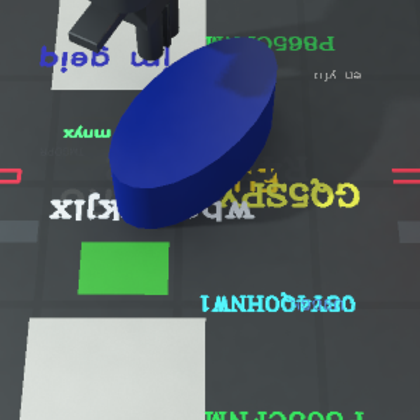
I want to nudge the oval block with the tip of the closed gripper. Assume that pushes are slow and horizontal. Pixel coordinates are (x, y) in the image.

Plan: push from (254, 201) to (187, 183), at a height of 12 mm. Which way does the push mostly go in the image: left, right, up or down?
left

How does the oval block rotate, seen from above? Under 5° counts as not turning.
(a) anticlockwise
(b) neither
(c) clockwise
c
